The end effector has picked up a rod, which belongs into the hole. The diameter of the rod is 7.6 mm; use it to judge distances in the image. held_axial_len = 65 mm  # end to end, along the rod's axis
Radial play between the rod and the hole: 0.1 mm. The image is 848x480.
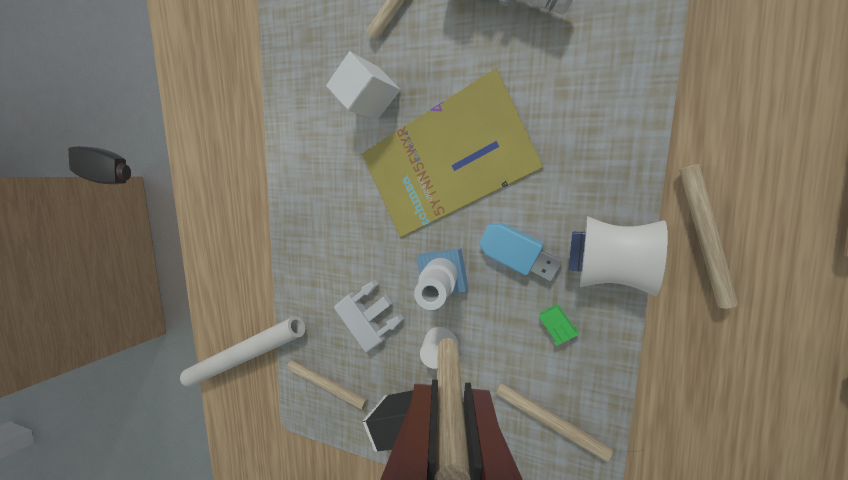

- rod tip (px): (447, 347)
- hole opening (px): (430, 294)
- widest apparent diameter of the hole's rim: 17 px
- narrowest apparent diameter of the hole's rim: 16 px
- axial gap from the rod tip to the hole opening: 29.8 mm
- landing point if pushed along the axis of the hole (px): (454, 321)
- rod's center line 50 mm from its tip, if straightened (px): (428, 429)
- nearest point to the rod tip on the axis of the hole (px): (419, 315)
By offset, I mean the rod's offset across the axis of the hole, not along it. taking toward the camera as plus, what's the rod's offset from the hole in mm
-7.9 mm
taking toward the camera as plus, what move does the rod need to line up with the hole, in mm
+7.9 mm
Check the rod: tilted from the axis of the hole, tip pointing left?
yes
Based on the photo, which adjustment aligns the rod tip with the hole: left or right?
left
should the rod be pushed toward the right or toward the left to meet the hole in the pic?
toward the left
